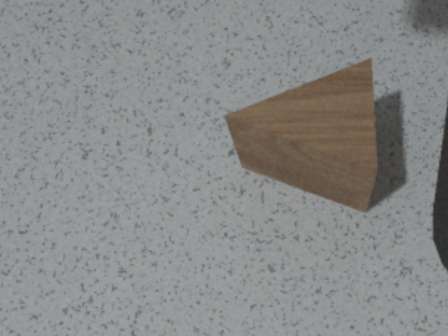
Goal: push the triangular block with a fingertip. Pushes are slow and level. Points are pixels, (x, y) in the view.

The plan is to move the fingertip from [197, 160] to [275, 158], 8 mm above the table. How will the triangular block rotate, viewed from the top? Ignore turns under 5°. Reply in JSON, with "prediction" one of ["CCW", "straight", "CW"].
{"prediction": "straight"}
